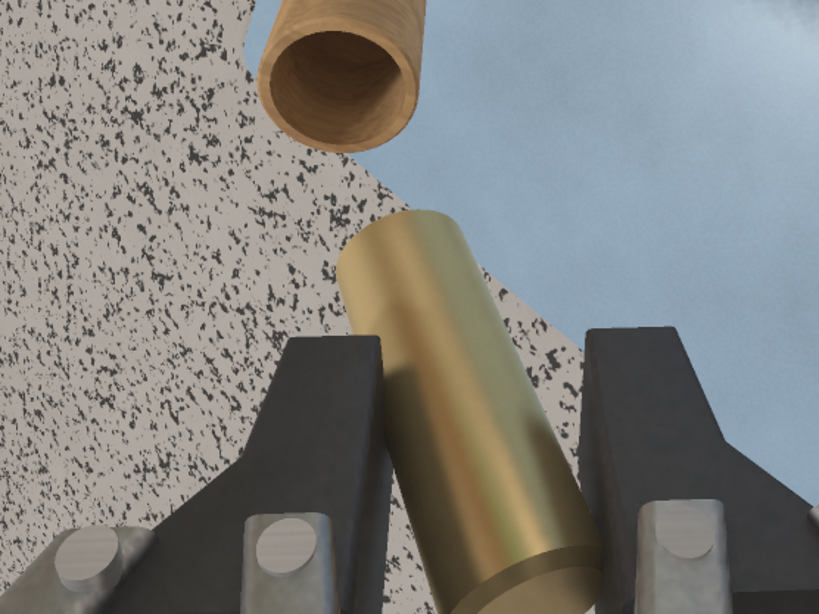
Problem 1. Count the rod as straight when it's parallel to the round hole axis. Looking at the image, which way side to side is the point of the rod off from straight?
Left
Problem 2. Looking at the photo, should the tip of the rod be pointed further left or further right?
It should be pointed further right.
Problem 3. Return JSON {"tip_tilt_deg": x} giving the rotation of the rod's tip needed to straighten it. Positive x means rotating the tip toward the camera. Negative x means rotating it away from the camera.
{"tip_tilt_deg": -3}
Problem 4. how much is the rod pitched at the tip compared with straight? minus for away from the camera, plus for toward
+3°
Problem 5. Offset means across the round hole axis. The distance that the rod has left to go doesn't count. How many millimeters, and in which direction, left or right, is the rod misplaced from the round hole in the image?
10 mm, right
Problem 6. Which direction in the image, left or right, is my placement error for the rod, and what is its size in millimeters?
Right, 10 mm
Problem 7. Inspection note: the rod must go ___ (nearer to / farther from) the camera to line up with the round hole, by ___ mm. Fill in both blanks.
Nearer to, 16 mm
